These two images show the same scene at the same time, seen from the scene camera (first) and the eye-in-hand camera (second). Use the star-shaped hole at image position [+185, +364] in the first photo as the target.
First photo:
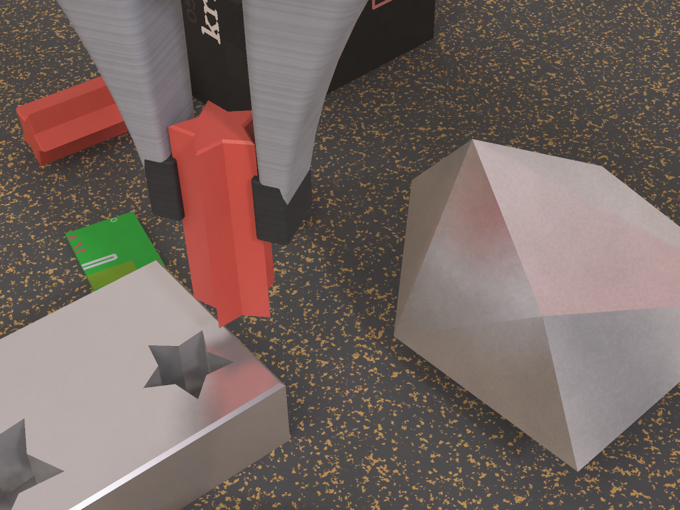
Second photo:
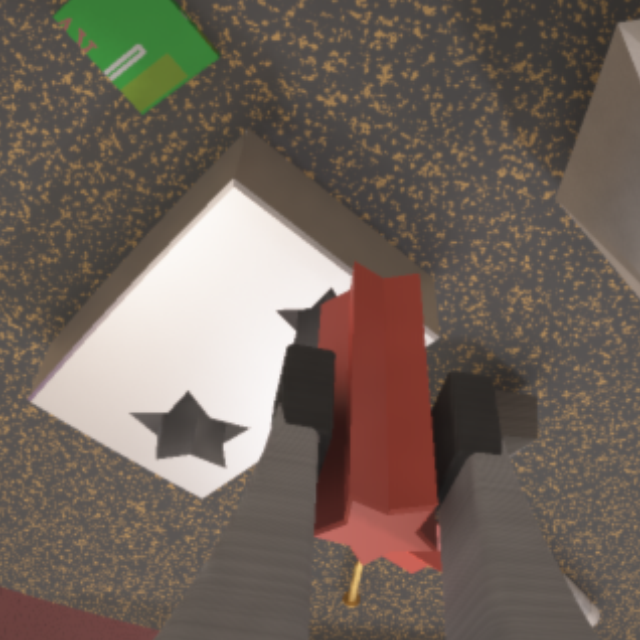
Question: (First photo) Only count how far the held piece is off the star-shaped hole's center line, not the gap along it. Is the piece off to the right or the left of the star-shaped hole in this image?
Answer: The right
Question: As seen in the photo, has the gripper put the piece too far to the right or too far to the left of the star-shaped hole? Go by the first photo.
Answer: It has put it too far to the right.
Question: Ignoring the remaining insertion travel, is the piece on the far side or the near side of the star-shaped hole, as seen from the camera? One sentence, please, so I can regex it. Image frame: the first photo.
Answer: It is on the far side.
